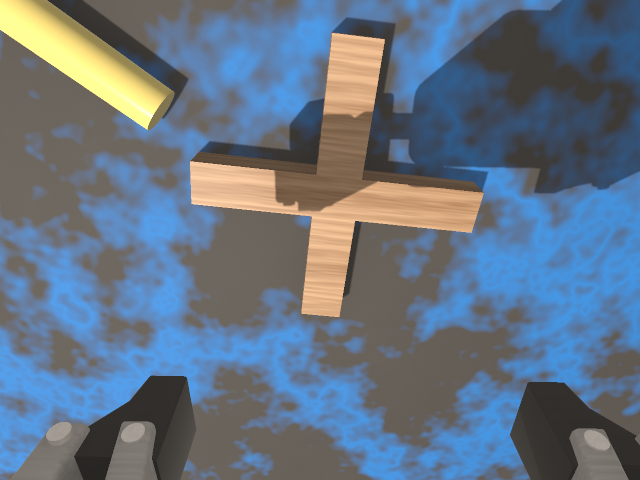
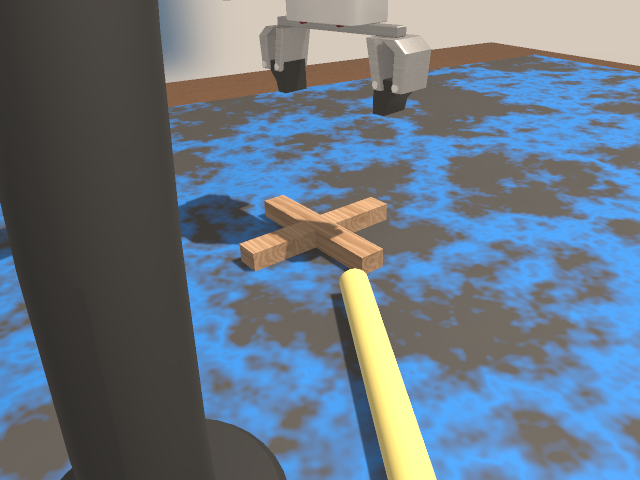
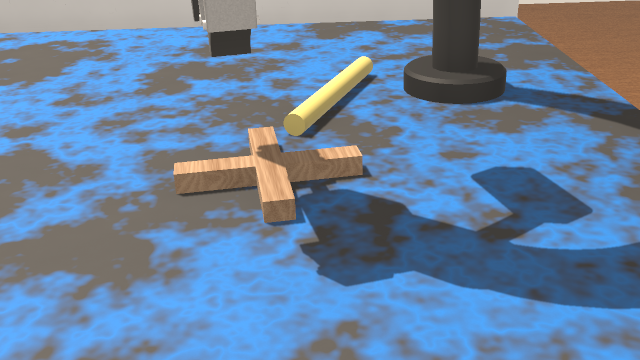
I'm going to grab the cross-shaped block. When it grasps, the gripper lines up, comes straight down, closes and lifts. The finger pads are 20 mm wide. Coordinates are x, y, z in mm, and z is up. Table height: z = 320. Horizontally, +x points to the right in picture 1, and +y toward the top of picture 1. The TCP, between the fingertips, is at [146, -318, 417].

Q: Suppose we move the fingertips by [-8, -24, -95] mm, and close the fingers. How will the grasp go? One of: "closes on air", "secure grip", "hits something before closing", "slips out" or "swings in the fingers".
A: secure grip

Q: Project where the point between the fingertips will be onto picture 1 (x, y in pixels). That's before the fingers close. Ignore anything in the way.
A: [323, 282]

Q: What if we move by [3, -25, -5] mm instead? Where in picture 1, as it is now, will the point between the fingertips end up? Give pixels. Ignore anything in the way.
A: [362, 453]

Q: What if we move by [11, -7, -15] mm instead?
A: [387, 382]

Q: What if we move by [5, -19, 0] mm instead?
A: [370, 456]

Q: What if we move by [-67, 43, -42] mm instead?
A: [129, 192]

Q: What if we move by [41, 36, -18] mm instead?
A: [517, 250]

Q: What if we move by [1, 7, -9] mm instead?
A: [357, 360]
